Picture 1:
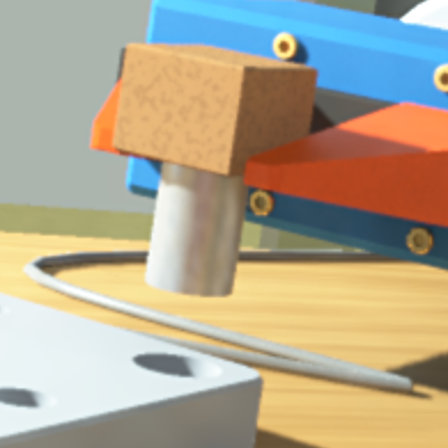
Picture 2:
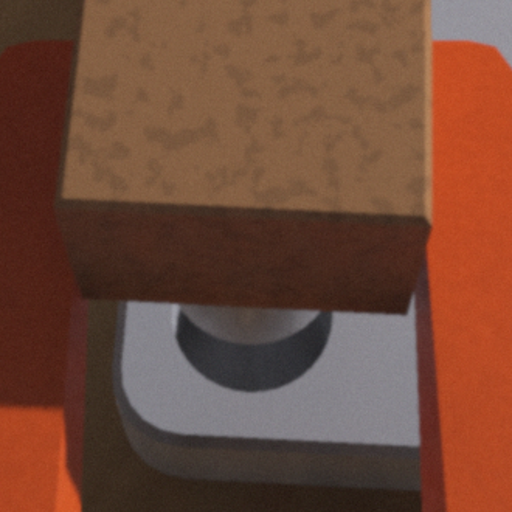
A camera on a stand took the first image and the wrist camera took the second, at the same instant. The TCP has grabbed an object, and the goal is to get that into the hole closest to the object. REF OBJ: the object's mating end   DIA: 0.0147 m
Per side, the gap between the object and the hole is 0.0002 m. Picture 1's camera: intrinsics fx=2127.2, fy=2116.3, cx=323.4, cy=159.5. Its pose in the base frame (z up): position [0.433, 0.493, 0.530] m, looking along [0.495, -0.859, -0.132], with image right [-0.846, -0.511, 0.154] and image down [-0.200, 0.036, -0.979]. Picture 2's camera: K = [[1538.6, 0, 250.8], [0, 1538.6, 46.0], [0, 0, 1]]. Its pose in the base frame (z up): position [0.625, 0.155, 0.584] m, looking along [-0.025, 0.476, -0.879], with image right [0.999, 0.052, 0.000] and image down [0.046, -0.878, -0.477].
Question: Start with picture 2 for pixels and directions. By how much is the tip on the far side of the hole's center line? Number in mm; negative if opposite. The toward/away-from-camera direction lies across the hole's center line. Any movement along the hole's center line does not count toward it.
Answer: 0
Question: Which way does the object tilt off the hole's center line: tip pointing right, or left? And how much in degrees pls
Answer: 0 deg
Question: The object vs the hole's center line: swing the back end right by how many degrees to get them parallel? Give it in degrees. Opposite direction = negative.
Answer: 0
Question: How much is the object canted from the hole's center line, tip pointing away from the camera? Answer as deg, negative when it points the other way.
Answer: 0
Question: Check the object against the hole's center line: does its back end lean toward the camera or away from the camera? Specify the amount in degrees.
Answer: 0 deg
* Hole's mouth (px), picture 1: (176, 365)
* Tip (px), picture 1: (189, 286)
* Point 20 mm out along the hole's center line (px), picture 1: (194, 249)
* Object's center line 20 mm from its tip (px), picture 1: (206, 169)
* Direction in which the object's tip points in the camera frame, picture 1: [-0.16, 0.98, 0.13]
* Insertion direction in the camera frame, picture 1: [-0.15, 0.98, 0.13]
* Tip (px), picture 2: (251, 261)
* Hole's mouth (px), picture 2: (252, 313)
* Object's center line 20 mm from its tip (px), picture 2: (251, 167)
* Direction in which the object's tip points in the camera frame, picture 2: [0.00, 0.47, 0.88]
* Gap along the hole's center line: 14 mm
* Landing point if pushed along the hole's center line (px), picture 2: (251, 312)
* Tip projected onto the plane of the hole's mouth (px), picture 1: (177, 365)
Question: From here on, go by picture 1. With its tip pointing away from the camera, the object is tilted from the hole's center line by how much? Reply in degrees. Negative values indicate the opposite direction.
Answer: 0
